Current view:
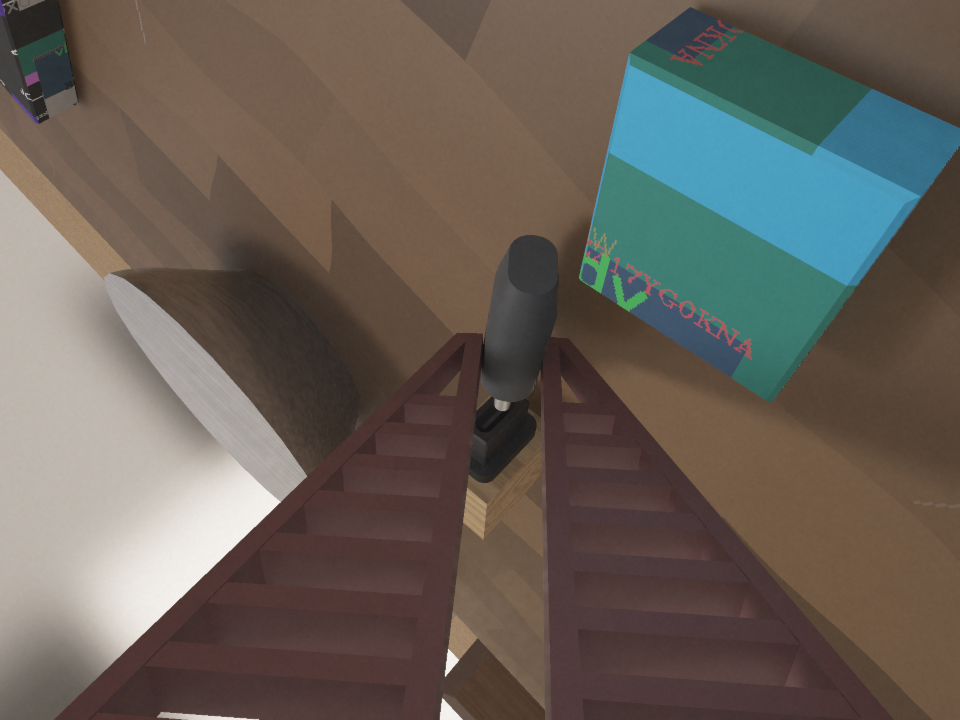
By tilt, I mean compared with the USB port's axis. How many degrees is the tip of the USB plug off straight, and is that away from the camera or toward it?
3°, away from the camera

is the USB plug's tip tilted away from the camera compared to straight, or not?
yes

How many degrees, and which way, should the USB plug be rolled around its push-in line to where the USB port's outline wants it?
37° clockwise.

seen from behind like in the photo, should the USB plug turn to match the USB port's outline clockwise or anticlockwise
clockwise

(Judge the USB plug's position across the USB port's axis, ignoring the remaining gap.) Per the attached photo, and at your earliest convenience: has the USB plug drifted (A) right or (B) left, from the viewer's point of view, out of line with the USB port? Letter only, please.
A

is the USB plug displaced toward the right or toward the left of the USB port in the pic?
toward the right

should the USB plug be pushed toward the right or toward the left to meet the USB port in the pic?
toward the left

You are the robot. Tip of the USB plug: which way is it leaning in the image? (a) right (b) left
b
